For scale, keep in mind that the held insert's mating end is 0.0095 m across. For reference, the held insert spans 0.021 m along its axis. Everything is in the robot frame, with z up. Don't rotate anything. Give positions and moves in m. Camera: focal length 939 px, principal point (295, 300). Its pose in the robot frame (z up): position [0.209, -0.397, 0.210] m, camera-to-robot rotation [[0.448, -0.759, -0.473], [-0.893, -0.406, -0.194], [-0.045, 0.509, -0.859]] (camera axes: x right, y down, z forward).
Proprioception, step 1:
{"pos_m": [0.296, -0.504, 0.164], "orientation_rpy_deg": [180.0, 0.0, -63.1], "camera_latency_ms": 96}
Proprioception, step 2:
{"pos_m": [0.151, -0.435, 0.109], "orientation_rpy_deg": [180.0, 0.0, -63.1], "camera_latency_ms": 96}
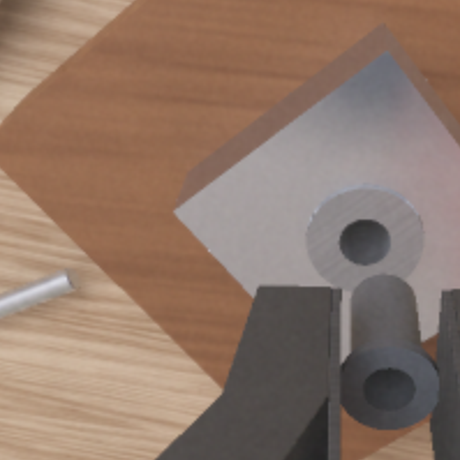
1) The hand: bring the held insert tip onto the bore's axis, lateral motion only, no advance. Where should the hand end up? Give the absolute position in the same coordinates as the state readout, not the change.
[0.141, -0.438, 0.109]

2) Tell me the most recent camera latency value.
96 ms

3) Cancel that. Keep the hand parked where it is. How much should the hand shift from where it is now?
[0.000, 0.000, 0.000]
